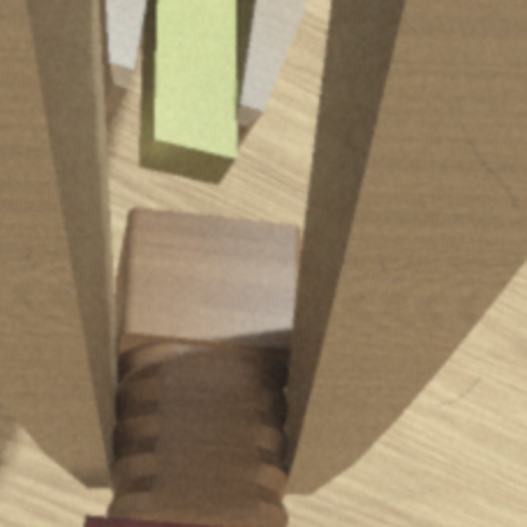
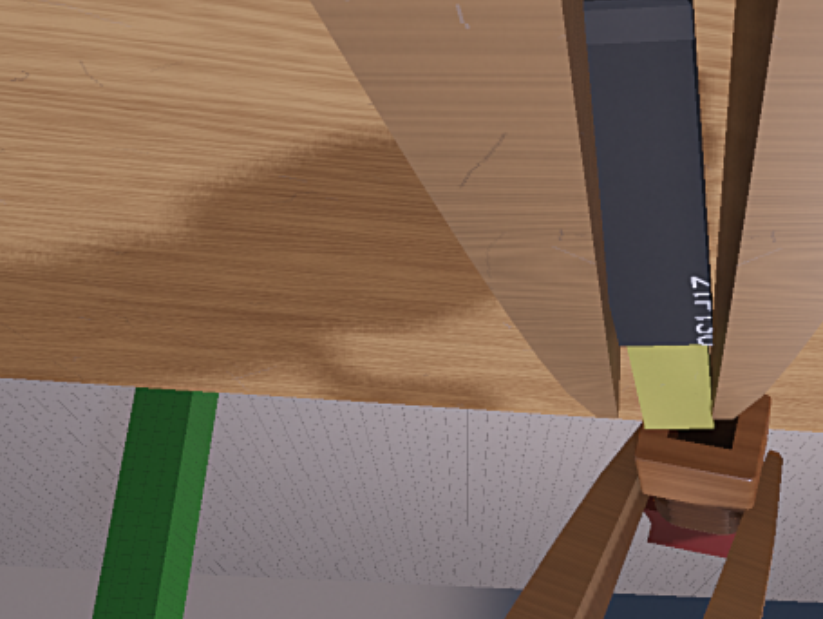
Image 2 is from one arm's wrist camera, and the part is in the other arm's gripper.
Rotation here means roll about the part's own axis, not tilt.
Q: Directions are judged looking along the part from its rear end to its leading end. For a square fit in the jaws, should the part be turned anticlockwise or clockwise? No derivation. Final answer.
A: anticlockwise
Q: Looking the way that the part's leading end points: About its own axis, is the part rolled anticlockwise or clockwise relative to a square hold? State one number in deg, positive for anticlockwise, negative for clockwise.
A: -8
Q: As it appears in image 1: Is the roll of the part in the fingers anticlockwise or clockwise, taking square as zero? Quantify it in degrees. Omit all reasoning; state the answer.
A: clockwise, 8°
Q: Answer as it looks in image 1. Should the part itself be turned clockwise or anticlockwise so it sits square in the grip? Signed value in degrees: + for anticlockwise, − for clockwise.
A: 8
